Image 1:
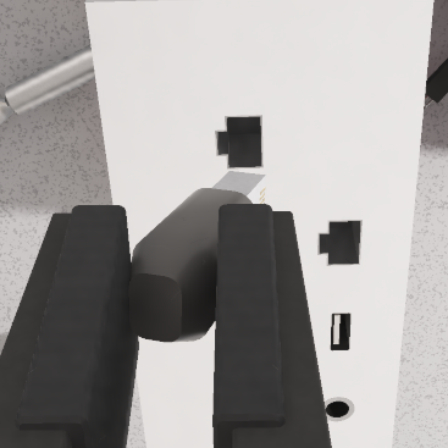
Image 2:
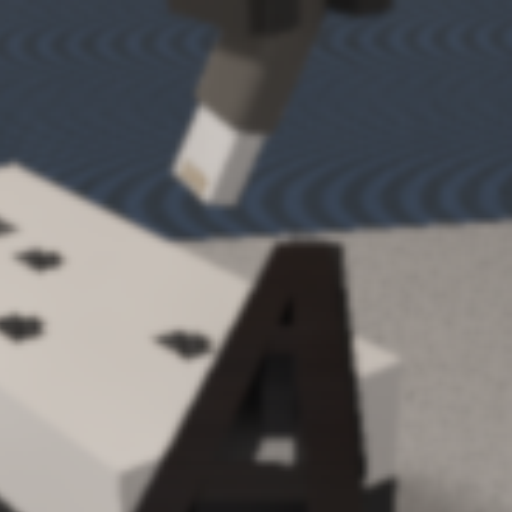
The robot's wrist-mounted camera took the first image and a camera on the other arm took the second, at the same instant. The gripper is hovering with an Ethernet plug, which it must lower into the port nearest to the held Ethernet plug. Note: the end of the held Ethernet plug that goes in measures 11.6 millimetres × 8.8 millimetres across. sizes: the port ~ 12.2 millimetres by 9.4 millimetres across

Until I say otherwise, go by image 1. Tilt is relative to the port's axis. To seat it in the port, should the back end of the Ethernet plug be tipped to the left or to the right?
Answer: right
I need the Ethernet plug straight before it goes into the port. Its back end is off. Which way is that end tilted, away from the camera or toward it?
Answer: Toward the camera.
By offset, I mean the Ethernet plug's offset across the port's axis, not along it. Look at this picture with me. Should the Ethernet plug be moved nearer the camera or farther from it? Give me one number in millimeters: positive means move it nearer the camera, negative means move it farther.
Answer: -7 mm
